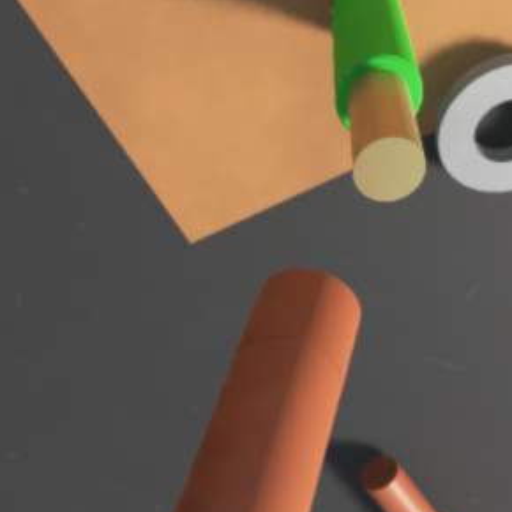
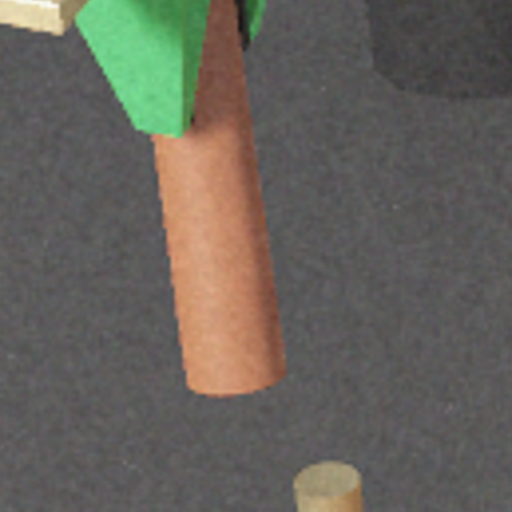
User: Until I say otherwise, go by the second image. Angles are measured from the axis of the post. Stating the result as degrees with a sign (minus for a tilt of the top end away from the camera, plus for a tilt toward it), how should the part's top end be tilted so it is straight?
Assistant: +13°
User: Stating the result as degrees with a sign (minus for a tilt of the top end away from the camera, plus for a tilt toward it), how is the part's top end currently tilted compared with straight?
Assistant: -13°
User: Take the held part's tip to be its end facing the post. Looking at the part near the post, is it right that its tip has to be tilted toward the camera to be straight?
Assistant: No
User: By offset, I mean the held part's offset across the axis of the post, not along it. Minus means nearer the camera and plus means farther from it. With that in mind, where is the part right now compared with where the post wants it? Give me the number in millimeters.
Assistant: +21.2 mm
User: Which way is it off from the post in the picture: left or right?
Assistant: Left
